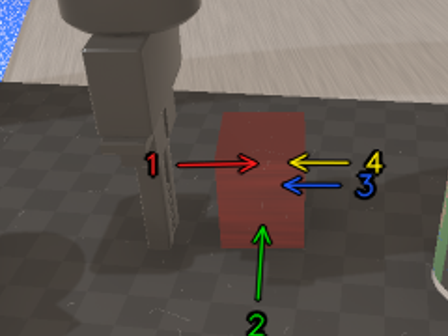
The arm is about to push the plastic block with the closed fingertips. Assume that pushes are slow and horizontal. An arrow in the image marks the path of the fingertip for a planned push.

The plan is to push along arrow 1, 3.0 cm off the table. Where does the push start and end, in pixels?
From [178, 165] to [255, 163]

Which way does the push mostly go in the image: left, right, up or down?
right

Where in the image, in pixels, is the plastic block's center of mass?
[263, 179]

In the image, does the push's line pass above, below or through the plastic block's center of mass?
Above it

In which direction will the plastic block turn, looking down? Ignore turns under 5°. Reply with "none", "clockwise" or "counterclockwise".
clockwise
